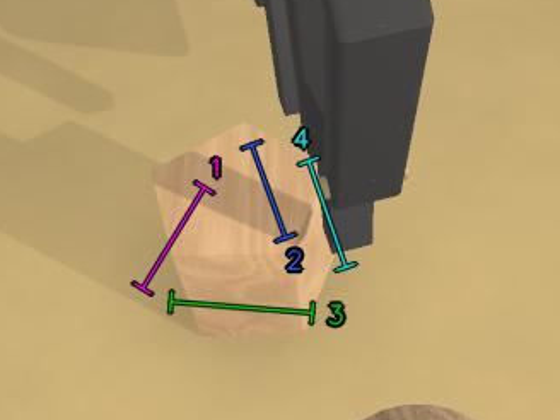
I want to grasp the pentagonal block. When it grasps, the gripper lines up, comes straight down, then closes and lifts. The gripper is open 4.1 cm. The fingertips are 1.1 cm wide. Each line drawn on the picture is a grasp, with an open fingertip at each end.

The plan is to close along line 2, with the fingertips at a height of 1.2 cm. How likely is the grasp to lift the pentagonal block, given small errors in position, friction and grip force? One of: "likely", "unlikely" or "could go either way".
unlikely
